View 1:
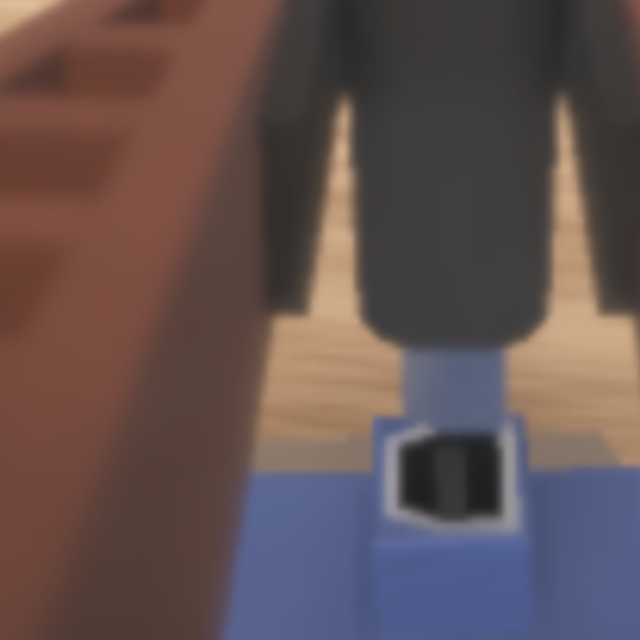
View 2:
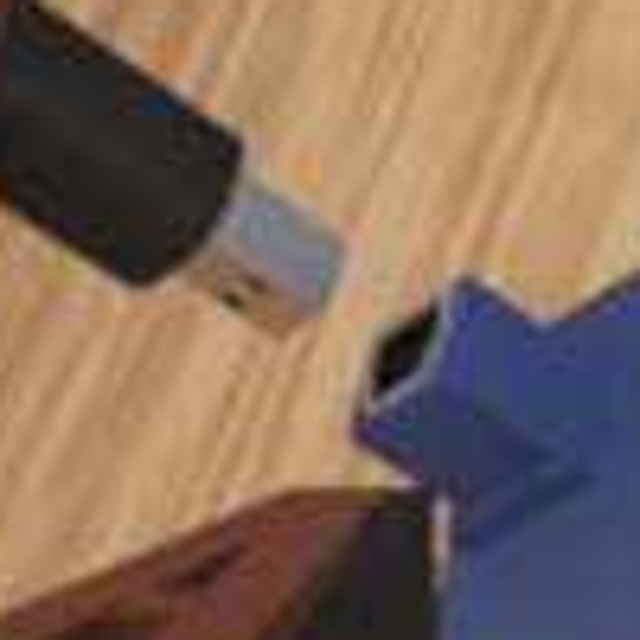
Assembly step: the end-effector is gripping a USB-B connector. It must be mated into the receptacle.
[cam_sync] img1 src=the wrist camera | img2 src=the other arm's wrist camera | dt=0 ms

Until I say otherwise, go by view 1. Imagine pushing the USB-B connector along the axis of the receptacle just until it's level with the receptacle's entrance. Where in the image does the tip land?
(455, 466)

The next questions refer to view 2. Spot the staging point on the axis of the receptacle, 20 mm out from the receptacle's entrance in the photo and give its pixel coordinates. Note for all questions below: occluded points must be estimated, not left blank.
(211, 225)

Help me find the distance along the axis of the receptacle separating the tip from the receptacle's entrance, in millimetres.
9.4

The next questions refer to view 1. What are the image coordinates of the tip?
(453, 392)

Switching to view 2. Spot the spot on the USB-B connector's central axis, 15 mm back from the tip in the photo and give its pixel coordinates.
(160, 196)

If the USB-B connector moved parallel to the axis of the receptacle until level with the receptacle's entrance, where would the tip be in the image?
(398, 354)

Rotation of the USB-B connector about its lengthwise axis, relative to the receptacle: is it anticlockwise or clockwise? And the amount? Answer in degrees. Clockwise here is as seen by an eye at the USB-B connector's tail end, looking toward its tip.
1 degree clockwise

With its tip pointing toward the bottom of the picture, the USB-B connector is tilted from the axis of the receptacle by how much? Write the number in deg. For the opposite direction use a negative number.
0

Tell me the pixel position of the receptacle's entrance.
(404, 353)

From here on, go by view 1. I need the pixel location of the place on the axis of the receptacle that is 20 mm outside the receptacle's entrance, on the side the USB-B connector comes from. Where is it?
(446, 307)

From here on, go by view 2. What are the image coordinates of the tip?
(310, 296)

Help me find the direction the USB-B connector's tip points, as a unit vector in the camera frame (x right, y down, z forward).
[0.70, 0.52, 0.49]

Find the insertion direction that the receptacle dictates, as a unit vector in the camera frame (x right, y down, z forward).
[0.69, 0.52, 0.51]

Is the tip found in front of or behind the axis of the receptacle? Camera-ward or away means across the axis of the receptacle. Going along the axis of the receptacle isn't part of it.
behind

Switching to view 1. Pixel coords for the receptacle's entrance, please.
(450, 475)

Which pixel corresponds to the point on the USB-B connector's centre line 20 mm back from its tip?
(453, 202)

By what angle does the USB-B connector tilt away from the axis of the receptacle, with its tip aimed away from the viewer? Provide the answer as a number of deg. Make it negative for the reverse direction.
-1

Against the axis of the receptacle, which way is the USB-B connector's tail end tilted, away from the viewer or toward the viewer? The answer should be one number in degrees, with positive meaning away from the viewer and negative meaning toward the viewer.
1
